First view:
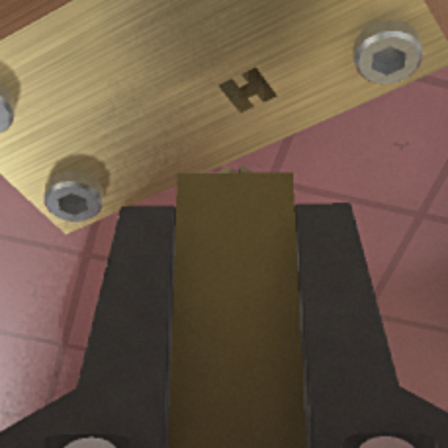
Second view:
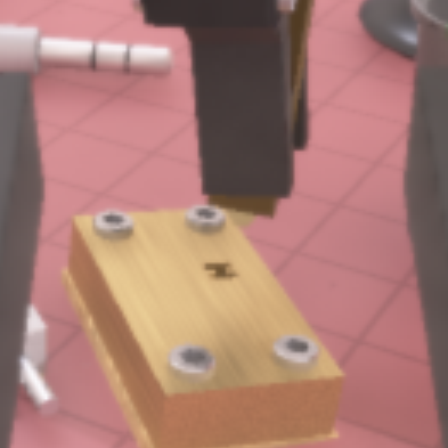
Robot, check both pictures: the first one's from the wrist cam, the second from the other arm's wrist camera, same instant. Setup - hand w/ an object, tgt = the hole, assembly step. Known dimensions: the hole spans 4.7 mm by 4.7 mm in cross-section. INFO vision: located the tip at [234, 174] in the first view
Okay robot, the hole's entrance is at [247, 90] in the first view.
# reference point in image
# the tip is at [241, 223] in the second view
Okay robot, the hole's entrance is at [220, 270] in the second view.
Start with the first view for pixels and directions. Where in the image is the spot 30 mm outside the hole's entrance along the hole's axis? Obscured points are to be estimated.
[251, 312]
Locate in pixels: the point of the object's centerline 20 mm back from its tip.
[236, 328]
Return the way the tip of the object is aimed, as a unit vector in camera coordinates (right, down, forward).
[0.02, -0.81, 0.59]
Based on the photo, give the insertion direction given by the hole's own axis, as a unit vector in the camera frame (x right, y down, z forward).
[0.02, -0.81, 0.59]
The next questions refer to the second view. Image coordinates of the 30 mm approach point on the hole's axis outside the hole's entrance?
[245, 99]
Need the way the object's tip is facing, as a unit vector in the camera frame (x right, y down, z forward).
[-0.10, 0.87, 0.49]
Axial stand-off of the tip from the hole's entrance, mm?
9.9 mm
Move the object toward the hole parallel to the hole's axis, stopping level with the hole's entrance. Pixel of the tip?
[233, 278]
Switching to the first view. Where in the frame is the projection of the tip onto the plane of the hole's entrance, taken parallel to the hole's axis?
[234, 108]
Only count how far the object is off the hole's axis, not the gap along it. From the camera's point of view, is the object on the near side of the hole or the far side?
The far side.
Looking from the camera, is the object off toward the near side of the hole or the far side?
Far side
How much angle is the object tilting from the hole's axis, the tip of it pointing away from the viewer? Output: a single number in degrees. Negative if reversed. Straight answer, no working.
0
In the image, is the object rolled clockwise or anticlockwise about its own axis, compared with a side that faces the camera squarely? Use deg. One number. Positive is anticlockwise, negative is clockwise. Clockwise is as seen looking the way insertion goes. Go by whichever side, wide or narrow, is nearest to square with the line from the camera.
0
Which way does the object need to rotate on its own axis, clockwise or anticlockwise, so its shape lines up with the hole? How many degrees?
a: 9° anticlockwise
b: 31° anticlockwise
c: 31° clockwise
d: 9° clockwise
b
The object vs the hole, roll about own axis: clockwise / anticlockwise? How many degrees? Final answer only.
31° clockwise
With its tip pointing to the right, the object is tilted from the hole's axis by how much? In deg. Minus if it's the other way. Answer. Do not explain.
0
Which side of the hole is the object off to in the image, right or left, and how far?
Left, 1.5 mm
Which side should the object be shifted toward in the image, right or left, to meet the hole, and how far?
Right, 1.5 mm
